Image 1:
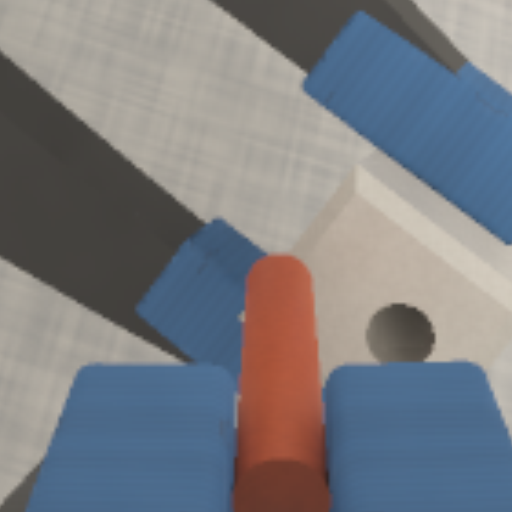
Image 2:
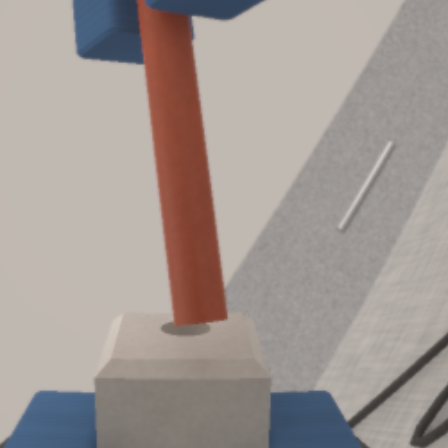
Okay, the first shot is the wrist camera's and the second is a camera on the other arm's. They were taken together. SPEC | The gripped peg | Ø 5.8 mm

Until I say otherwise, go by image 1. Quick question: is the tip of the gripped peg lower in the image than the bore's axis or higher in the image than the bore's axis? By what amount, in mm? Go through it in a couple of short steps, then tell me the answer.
Tip at [279, 284], bore at [400, 337]
Gap along the axis ≈ 4.3 mm
Pushed straight in, it lands at [292, 273]
Its miss has a component of 56.7 px up in the image
Scale that way ≈ 10.56 px/mm
Offset = 56.7 / 10.56 = 5.4 mm
So: Higher, 5.4 mm
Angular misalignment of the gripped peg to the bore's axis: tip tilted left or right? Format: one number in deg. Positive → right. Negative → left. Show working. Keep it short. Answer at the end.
Tip at [279, 284]
30 mm back along its center line: [280, 413]
If it were straight, that would be at [158, 383]
The difference has a component of 116.6 px right
At about 13.98 px/mm, that's 116.6 / 13.98 = 8.3 mm
Its rear end leans asin(8.3 / 30) = 16° that way, so its tip points left
So: -16
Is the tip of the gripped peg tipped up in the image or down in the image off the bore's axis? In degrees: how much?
Up, 3°
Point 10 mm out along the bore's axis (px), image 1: [376, 369]
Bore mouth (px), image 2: [185, 328]
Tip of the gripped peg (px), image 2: [201, 322]
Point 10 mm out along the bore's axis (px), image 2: [185, 249]
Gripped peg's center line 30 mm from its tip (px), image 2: [168, 56]
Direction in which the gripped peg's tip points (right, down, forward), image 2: [0.12, 0.97, -0.21]
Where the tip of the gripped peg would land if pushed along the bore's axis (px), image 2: [201, 359]
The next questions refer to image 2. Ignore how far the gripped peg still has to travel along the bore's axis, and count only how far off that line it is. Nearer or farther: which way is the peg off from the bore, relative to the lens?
Nearer
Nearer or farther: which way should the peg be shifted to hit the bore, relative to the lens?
Farther
